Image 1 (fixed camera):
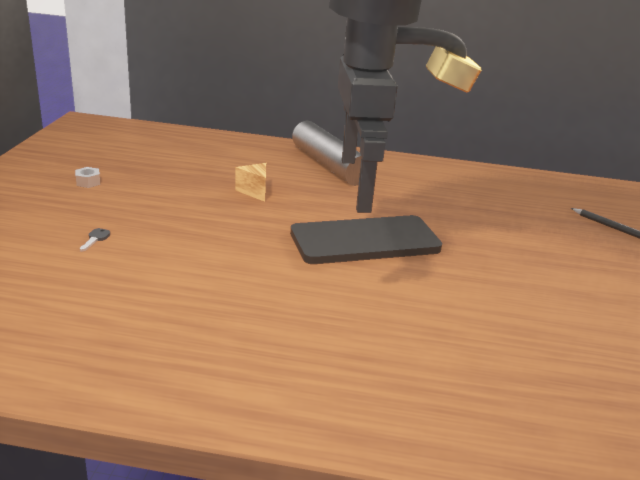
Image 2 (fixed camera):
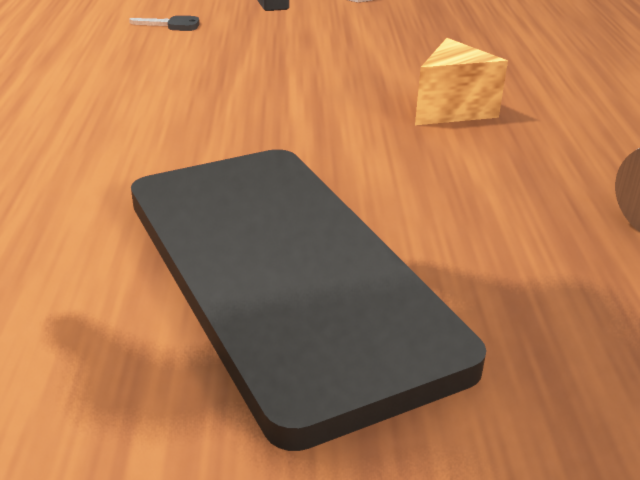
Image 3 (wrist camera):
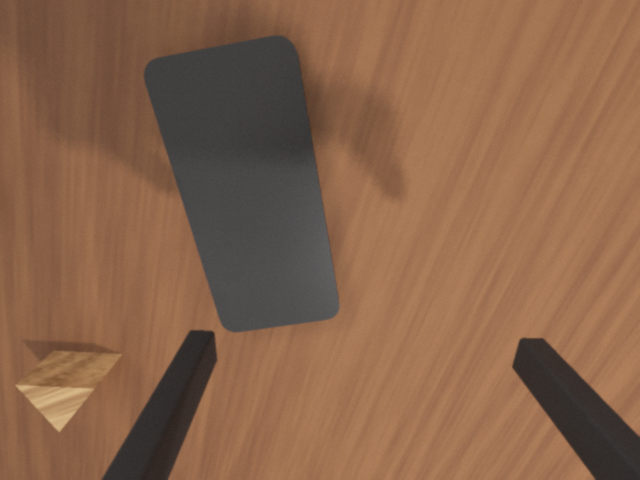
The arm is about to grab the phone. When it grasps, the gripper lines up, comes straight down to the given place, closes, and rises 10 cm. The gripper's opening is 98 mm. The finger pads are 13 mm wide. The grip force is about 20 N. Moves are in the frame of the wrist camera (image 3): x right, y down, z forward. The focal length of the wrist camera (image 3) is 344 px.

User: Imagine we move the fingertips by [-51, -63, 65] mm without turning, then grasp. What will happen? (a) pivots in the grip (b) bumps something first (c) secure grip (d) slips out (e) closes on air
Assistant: c
